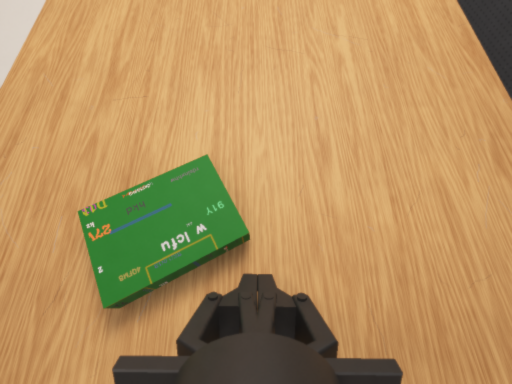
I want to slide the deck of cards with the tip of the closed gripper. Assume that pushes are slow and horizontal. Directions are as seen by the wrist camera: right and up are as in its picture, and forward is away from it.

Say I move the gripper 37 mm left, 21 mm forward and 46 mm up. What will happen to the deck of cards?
It slides, and turns counterclockwise by about 35° (seen from above).

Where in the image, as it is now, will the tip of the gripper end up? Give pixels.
(198, 202)

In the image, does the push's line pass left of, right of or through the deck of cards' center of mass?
Right of it
